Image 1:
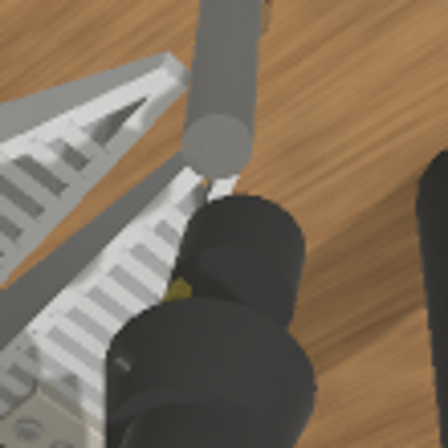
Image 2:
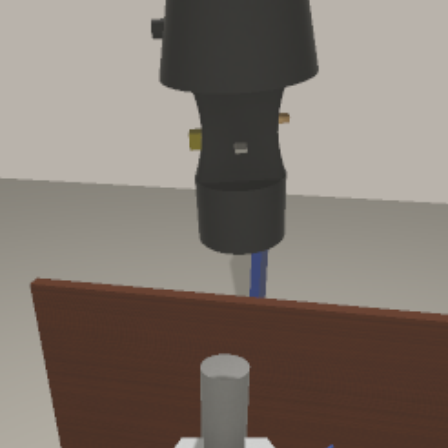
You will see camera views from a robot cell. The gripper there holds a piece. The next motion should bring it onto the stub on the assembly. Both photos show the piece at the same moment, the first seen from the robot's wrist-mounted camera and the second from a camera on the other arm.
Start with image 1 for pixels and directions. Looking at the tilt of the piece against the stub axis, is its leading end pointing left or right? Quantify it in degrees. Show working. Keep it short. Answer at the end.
Leading end at (243, 246)
30 mm back along its center line: (201, 412)
If it were straight, that would be at (233, 407)
The difference has a component of 32.0 px left
At about 9.43 px/mm, that's 32.0 / 9.43 = 3.4 mm
Its back end leans asin(3.4 / 30) = 7° that way, so its leading end points right
Answer: Right, 7 degrees

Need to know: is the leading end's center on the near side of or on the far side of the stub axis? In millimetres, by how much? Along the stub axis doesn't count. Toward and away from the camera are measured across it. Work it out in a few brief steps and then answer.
Image 1: leading end at (243, 246), stub at (216, 147)
Image 2: leading end at (241, 235), stub at (225, 366)
Let g be the gap along the axis, d the offset away from image 1's camera, and s the offset to the right in image 1
s ≈ 4.4 mm
In image 1 it looks 11.1 mm out along the axis: 0.49 g + 0.87 d - 0.02 s = 11.1
In image 2 it looks 23.3 mm out along the axis: 0.85 g - 0.39 d + 0.35 s = 23.3
Solving: g = 25.0 mm, d = -1.2 mm
Answer: Near side, 1.2 mm

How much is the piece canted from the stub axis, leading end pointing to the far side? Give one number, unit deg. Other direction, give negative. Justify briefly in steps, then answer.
If it were straight, the piece would be seen about 33° from end-on
It's seen about 36° from end-on
Its back end leans 36 - 33 = 3° to the far side, so its leading end points to the near side
Answer: -3
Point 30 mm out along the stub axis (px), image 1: (204, 276)
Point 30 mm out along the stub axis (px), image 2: (228, 213)
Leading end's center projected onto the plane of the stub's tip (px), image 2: (237, 357)
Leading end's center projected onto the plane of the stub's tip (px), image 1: (250, 141)
